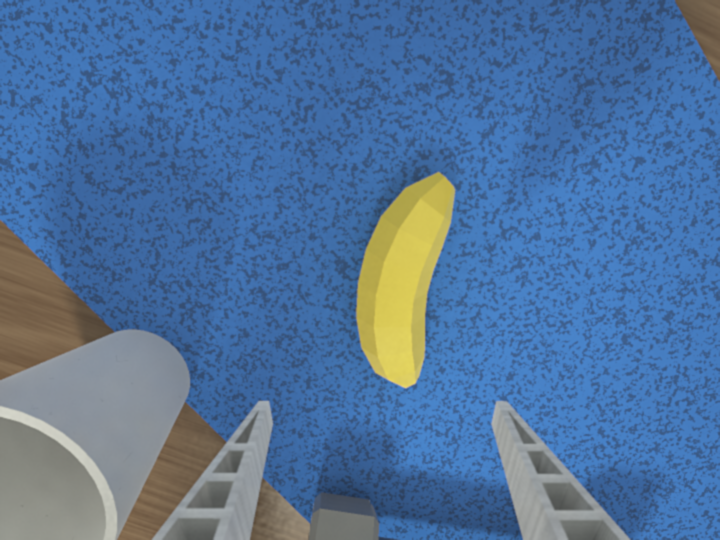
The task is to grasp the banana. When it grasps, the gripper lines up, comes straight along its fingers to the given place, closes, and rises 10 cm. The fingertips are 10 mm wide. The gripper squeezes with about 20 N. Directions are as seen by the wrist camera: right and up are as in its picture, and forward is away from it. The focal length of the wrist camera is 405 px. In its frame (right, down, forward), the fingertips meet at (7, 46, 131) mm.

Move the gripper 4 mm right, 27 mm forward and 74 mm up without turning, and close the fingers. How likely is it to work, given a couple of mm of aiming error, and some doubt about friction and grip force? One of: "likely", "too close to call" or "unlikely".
unlikely
